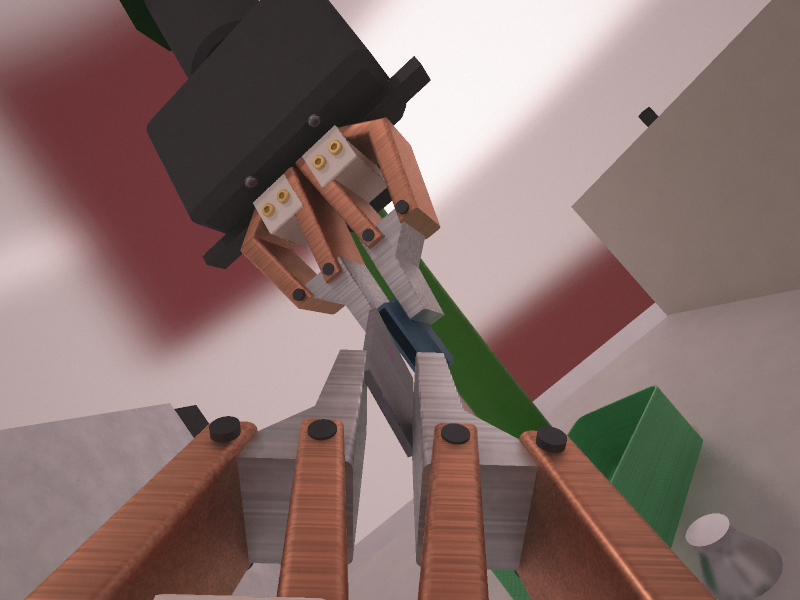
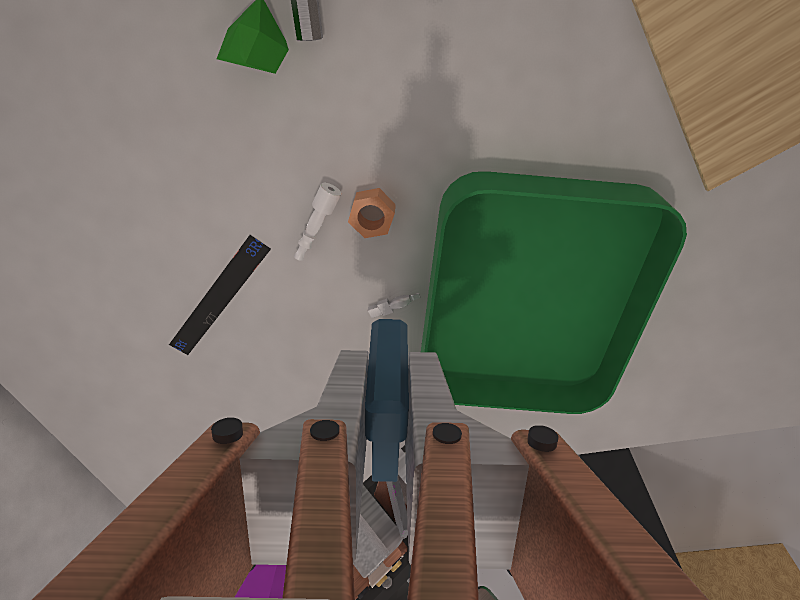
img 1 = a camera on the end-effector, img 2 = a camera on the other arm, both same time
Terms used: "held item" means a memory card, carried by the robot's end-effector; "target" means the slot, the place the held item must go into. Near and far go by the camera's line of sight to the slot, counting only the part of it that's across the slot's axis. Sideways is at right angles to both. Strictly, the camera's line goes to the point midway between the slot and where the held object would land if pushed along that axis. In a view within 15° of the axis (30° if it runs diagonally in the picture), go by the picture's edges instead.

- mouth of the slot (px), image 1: (403, 342)
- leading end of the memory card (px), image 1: (391, 345)
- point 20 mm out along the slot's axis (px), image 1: (384, 352)
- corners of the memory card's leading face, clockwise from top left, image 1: (369, 310), (376, 307), (413, 377), (406, 380)
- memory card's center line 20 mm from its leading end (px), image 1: (390, 384)
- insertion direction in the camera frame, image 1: [0.28, -0.05, 0.96]
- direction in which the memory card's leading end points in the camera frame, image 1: [0.00, -0.38, 0.93]
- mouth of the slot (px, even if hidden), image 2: (386, 433)
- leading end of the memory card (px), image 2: (396, 483)
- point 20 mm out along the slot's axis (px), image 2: (384, 481)
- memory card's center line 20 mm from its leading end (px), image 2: (394, 494)
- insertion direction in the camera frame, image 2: [0.04, -0.83, -0.56]
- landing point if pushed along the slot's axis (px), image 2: (398, 434)
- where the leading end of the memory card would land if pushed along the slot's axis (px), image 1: (410, 336)

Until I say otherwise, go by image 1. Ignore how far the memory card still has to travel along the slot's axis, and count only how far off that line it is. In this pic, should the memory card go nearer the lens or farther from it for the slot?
Farther

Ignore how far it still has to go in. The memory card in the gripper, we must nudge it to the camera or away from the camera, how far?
Away from the camera, 3.1 mm.

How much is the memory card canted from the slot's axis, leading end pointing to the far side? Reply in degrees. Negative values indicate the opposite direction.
5.2

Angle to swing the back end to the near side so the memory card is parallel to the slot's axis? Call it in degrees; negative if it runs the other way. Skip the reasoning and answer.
-5.2

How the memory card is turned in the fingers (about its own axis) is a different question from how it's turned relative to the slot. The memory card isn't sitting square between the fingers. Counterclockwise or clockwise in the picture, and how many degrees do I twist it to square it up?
Clockwise, 26.8°

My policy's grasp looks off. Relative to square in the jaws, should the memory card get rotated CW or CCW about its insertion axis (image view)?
CW

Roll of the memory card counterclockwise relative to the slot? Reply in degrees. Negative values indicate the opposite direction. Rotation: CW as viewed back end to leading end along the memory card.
-15.7

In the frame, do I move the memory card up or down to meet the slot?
down

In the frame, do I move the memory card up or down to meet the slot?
down

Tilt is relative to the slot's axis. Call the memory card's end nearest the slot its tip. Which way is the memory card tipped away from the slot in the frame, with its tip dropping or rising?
rising

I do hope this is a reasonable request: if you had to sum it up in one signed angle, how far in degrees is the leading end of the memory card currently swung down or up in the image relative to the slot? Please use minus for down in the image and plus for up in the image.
+24.6°
